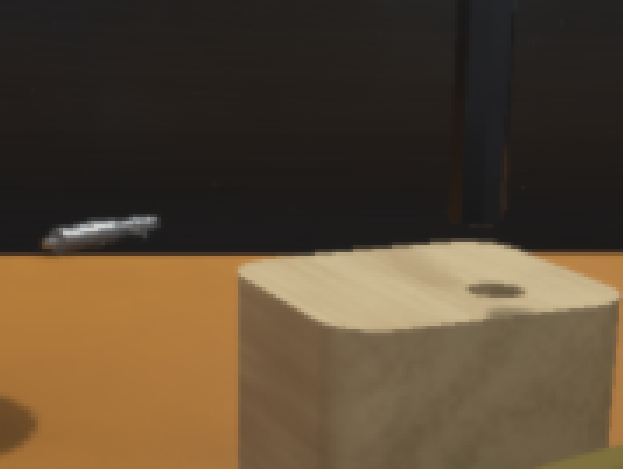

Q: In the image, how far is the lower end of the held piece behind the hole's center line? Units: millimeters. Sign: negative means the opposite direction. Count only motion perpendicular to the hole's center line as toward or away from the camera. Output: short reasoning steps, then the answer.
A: Bottom at (476, 220), hole at (496, 289)
Gap along the axis ≈ 12.4 mm
Pushed straight in, it lands at (472, 303)
Its miss has a component of 15.2 px toward the viewer
Scale that way ≈ 1.72 px/mm
Offset = 15.2 / 1.72 = 8.8 mm
Final answer: -8.8

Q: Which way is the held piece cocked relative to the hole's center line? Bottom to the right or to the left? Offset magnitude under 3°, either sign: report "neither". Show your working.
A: Bottom at (476, 220)
20 mm back along its center line: (483, 79)
If it were straight, that would be at (483, 79)
The difference has a component of 0.8 px to the left
At about 7.15 px/mm, that's 0.8 / 7.15 = 0.1 mm
Its upper end leans asin(0.1 / 20) = 0° that way
Final answer: neither

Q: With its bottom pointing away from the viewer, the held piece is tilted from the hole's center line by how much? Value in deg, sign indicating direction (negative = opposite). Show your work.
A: If it were straight, the held piece would be seen about 78° from end-on
It's seen about 78° from end-on
Its upper end leans 78 - 78 = 0°
Final answer: 0

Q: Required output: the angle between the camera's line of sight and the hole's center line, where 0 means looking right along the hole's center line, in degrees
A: 75

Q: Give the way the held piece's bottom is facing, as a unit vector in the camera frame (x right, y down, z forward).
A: [-0.03, 0.96, 0.29]

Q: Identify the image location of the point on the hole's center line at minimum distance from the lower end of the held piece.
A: (501, 209)
